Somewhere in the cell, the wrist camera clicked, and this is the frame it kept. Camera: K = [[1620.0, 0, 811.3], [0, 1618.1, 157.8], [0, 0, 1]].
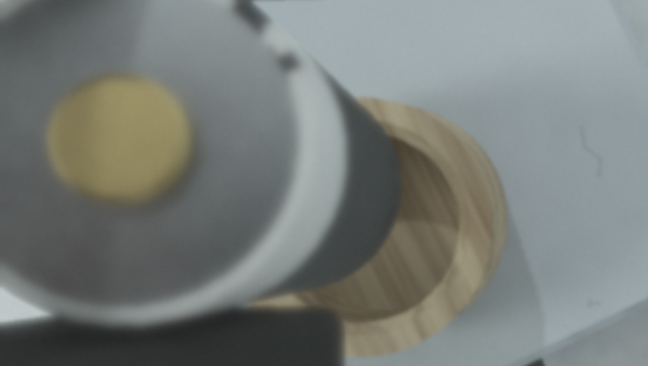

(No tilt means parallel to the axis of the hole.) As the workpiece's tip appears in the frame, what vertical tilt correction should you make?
Tip tilted up

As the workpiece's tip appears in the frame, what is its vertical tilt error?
Tip tilted down

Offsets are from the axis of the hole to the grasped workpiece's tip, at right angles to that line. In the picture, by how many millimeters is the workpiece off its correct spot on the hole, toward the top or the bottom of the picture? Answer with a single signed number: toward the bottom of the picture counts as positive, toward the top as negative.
-3 mm

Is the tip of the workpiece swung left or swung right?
It's swung left.

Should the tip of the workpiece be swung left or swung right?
It should be swung right.

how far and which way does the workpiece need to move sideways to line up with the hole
2 mm right

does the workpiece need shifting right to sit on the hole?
yes
